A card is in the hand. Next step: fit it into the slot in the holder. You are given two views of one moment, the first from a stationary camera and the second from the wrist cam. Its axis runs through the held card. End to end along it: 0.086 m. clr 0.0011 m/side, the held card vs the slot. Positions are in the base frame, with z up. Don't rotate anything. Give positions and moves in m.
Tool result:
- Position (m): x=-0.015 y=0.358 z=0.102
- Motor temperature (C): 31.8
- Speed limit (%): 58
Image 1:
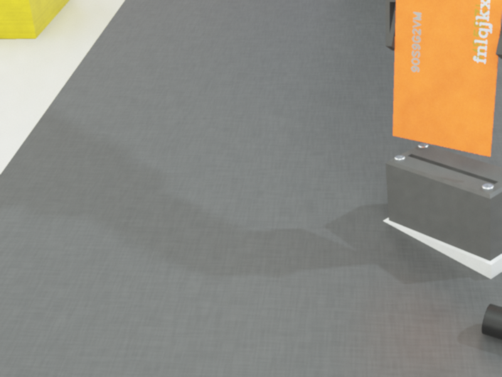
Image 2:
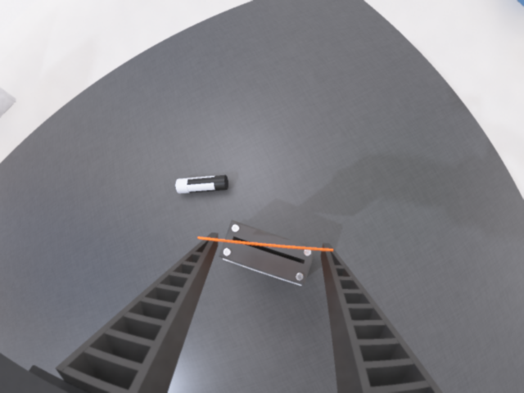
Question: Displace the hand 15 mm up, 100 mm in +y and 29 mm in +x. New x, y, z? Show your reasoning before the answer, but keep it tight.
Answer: Now at x=-0.015 y=0.358 z=0.102
Move by x=0.029 y=0.100 z=0.015
x: -0.015 + 0.029 = 0.014
y: 0.358 + 0.100 = 0.458
z: 0.102 + 0.015 = 0.117
So: x=0.014 y=0.458 z=0.117
